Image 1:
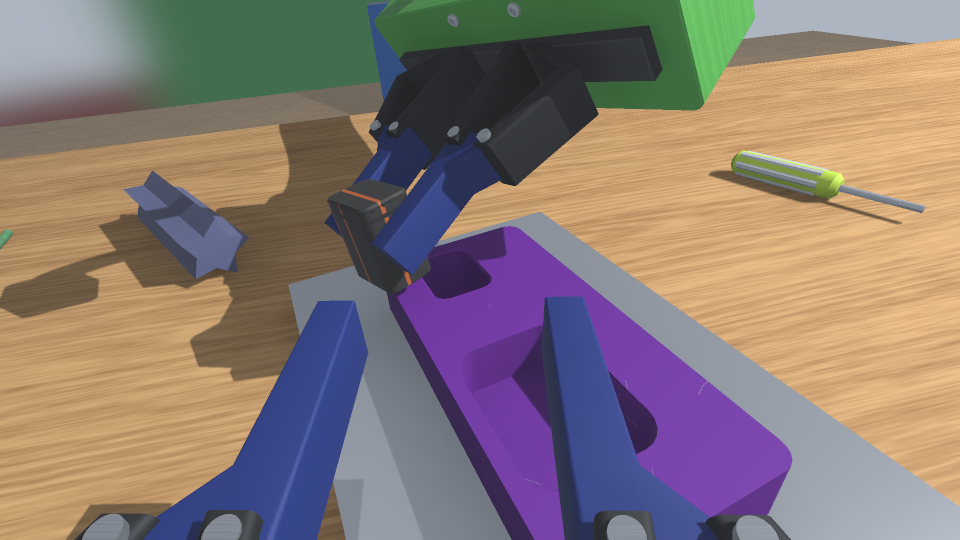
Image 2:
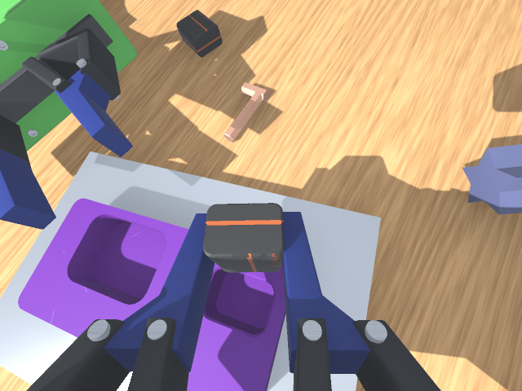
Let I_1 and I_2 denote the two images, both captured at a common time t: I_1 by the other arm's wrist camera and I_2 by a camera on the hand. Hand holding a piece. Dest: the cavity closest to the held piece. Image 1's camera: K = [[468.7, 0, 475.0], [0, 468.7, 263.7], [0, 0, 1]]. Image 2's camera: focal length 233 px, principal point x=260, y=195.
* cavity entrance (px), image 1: x=451, y=271
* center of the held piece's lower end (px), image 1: x=394, y=273
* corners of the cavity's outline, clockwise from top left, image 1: x=412, y=262, x=461, y=247, x=494, y=282, x=438, y=300
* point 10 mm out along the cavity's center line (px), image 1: x=448, y=250
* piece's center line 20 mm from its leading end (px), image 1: x=377, y=228
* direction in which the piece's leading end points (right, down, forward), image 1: [0.22, 0.83, 0.51]
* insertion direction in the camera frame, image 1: [0.07, 0.84, 0.54]
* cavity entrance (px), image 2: x=237, y=299
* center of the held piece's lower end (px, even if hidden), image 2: x=251, y=251
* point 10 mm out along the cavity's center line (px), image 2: x=231, y=300
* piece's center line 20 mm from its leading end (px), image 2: x=247, y=239
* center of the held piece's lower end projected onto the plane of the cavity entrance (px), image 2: x=254, y=253
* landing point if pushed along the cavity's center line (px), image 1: x=397, y=287
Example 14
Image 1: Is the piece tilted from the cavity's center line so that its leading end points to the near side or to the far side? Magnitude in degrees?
3° to the near side
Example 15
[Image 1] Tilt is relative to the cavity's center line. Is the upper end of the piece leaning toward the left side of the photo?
Yes
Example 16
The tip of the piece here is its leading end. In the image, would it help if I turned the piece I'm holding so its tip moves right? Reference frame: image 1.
No
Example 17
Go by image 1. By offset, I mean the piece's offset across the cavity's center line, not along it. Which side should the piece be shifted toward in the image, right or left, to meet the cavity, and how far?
Right, 22 mm
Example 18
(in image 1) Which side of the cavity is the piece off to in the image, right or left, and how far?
Left, 22 mm
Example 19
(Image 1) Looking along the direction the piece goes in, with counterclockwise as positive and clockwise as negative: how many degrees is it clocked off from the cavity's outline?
18°
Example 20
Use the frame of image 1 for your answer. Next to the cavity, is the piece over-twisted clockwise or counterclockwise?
counterclockwise
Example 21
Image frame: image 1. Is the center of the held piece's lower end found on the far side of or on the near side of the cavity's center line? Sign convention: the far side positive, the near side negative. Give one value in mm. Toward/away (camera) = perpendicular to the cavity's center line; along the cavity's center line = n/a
-5
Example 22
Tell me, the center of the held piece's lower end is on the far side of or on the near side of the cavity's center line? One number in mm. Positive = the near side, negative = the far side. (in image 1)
5
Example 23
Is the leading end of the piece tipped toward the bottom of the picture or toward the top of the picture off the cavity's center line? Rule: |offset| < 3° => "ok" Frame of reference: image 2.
down
